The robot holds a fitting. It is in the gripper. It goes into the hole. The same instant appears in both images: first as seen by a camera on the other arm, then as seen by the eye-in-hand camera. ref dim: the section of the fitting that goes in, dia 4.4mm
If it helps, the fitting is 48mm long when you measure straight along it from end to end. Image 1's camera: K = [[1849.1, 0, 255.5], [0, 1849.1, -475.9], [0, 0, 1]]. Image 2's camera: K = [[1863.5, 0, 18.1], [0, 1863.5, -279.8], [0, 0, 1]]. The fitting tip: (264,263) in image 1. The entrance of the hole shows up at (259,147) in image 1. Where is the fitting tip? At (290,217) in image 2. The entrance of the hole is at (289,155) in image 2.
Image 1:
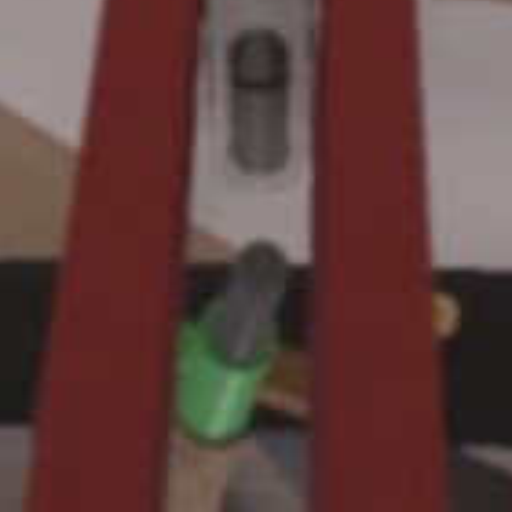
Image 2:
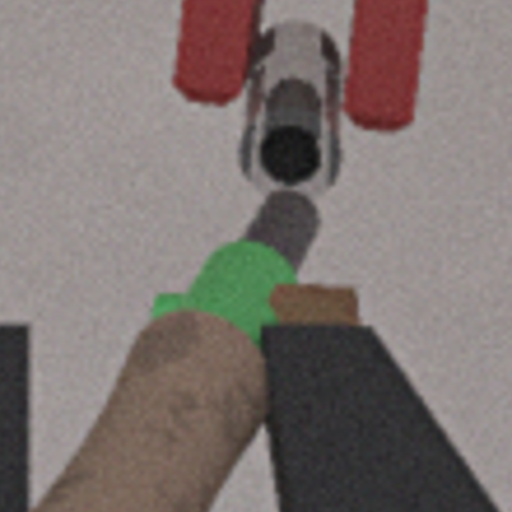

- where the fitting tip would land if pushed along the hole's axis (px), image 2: (295,143)

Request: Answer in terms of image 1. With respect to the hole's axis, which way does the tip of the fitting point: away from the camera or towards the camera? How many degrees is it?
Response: towards, 3°

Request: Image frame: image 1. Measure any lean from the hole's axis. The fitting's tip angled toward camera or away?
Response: toward

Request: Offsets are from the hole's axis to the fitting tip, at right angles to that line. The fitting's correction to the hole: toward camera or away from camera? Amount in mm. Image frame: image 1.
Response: Away from camera, 1.1 mm.
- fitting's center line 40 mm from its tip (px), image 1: (187,471)
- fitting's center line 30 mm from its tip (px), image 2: (174,425)
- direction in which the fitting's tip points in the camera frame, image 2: [0.36, -0.15, 0.92]
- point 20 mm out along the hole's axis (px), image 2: (282,262)
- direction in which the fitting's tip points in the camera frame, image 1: [0.18, -0.75, -0.63]
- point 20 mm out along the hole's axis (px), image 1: (261,286)
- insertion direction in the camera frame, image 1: [-0.01, -0.79, -0.61]

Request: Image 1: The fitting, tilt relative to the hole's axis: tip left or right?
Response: right
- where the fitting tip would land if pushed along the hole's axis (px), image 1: (263,160)
